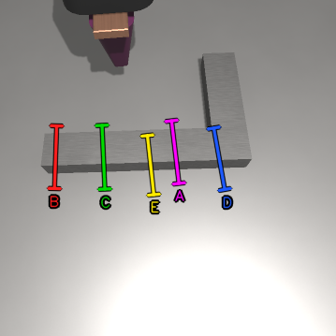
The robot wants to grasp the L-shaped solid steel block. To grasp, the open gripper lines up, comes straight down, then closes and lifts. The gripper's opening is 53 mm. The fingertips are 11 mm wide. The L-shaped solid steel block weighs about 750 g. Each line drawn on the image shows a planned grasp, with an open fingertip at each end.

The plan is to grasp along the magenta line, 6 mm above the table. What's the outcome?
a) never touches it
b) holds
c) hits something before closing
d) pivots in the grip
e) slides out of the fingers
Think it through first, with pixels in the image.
Open fingertips: (171, 120) and (178, 183)
Way in: clear.
The fingers overlap it by 11 mm from their tips.
Width at the pads: 26 mm
Once gripped, the pads press on it head-on.
Weight: about 750 g
Center of mass: (171, 131), 14 mm horizontally from the middle of where it's gripped
The pads can hold that.
Answer: b
